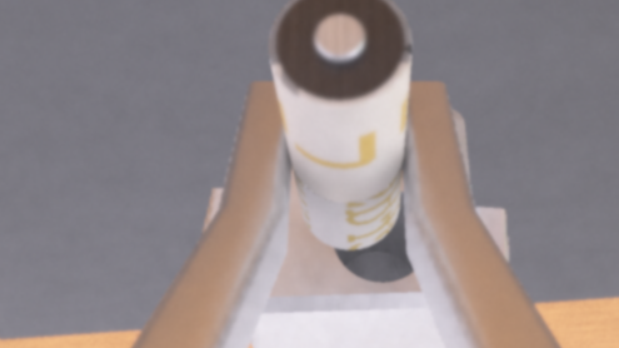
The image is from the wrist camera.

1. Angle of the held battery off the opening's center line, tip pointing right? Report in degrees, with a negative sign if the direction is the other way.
1
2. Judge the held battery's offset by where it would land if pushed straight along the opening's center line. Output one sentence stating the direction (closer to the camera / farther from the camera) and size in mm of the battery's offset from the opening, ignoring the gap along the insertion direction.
The battery is 1.1 mm closer to the camera.
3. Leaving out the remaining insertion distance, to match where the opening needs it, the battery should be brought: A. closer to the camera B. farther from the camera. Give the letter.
B
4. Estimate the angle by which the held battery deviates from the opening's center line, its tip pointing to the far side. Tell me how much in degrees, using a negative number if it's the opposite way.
2
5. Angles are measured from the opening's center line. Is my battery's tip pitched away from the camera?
Yes.
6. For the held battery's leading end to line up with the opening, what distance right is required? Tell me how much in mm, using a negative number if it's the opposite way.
4.9
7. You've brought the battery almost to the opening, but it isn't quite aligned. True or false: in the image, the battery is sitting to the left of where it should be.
True
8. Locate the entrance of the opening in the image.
[381, 233]
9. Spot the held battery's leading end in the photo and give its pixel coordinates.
[350, 202]
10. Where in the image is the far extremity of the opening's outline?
[382, 186]
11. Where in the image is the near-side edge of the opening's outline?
[380, 282]
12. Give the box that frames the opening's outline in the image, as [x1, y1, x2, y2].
[332, 187, 431, 282]
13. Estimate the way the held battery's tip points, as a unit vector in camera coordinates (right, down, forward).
[0.02, 0.44, 0.90]
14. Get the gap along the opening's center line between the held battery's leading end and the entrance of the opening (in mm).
16.7
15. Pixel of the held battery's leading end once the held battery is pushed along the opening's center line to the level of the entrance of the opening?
[350, 238]
